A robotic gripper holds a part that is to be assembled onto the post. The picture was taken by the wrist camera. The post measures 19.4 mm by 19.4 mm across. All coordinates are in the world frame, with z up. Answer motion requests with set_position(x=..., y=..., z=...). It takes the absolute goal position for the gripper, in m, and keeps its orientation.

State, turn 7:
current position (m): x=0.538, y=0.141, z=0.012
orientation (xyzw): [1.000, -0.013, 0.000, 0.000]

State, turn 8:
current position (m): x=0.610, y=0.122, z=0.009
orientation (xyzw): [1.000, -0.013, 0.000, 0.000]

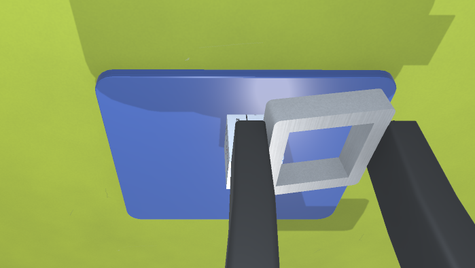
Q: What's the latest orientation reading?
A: [1.000, -0.013, 0.000, 0.000]
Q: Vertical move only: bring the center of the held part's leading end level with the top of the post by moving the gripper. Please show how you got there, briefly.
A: Now at x=0.610, y=0.122, z=0.009
Move by x=0.000, y=0.000, z=-0.007
x: 0.610 + 0.000 = 0.610
y: 0.122 + 0.000 = 0.122
z: 0.009 - 0.007 = 0.002
So: set_position(x=0.610, y=0.122, z=0.002)
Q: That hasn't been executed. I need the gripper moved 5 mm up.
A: set_position(x=0.610, y=0.122, z=0.014)
